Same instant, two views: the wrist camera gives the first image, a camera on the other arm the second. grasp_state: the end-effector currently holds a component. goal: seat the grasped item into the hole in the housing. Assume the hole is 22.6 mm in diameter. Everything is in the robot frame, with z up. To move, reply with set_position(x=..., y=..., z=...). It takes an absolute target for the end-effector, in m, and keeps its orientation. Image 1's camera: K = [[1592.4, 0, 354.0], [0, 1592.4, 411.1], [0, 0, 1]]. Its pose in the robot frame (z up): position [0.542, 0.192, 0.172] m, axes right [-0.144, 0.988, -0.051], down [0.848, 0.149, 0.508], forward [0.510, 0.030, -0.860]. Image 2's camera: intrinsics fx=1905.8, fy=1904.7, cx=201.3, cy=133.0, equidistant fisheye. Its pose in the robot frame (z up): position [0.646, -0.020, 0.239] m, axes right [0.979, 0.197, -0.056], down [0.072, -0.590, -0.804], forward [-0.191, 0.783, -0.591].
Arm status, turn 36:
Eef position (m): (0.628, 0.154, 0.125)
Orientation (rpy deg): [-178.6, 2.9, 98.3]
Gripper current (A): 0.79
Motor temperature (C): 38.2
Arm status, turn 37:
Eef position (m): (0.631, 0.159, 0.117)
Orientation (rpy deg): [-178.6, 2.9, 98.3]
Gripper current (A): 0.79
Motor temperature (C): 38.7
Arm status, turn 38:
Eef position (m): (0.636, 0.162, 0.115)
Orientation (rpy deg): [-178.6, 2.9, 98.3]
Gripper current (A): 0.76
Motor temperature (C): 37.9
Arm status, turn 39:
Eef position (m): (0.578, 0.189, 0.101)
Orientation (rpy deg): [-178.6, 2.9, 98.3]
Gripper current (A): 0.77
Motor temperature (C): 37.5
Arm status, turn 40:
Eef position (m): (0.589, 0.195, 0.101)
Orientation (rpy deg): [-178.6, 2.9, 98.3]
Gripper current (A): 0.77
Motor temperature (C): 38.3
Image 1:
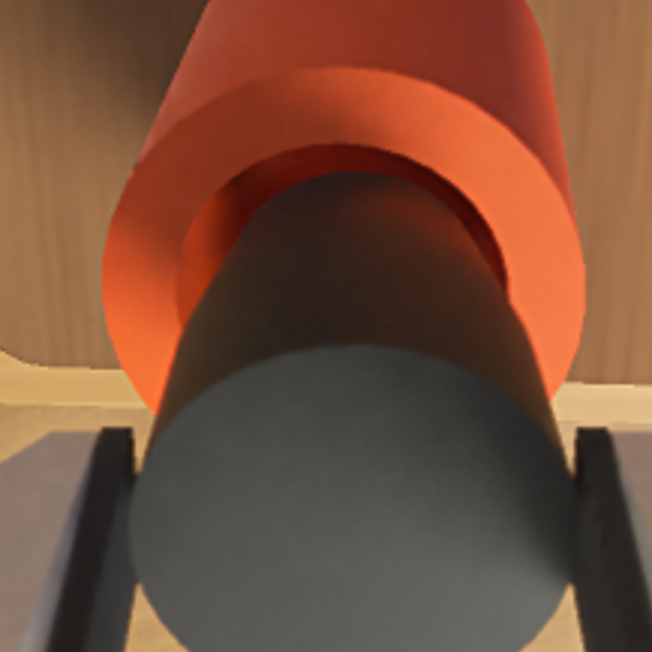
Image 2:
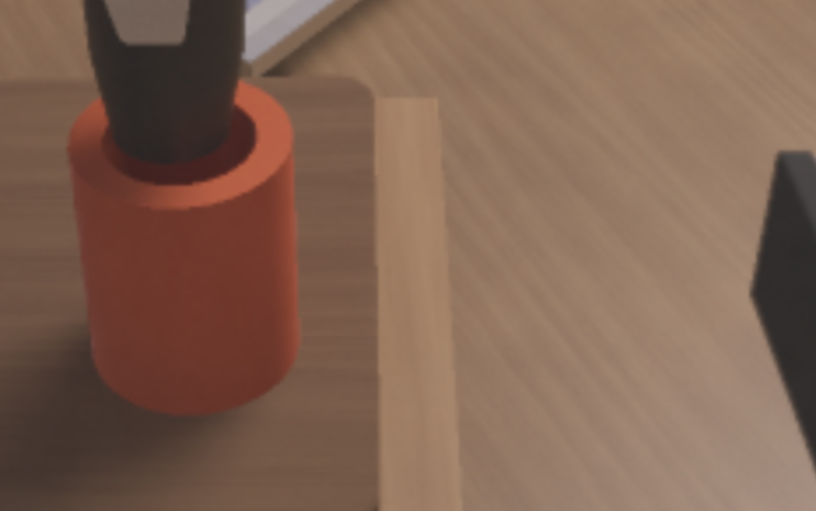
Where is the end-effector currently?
(0.589, 0.195, 0.101)
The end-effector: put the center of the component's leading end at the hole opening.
set_position(x=0.590, y=0.194, z=0.100)
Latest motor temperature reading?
38.3 C
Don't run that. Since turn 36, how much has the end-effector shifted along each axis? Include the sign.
(-0.039, 0.041, -0.024)
